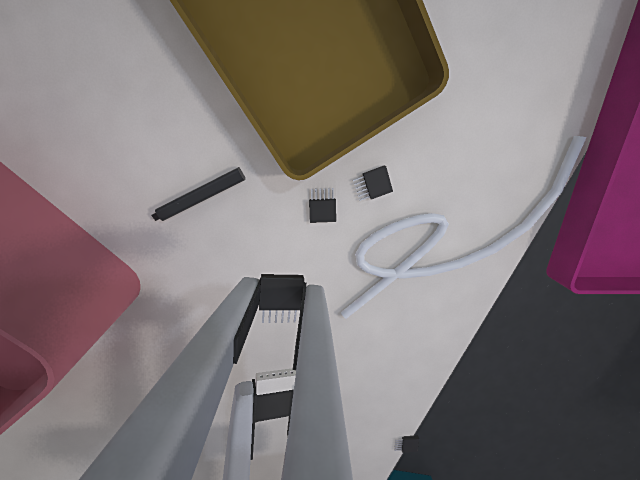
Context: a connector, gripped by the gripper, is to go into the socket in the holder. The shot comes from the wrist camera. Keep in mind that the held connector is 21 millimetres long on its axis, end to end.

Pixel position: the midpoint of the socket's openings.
(276, 374)
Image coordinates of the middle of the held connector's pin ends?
(278, 322)
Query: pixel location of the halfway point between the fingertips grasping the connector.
(282, 289)
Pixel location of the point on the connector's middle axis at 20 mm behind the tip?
(282, 278)
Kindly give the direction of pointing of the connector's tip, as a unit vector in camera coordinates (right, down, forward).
[-0.12, 0.93, 0.34]
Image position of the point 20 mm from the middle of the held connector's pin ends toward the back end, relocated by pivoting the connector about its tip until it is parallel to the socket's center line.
(282, 278)
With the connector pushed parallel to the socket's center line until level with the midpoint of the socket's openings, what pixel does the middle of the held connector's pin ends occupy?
(274, 365)
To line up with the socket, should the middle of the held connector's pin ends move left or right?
Right
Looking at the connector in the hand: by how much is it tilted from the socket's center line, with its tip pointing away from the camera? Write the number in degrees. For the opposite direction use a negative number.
0
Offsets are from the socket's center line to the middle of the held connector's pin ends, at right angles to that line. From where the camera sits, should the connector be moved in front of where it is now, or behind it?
in front
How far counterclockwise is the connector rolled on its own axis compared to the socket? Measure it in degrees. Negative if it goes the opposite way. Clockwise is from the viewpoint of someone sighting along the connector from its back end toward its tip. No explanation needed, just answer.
-6
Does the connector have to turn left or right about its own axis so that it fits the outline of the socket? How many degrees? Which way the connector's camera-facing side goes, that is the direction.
Right, 6°
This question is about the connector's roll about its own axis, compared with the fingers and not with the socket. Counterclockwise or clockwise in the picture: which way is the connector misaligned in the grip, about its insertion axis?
counterclockwise
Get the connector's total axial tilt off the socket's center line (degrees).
0°
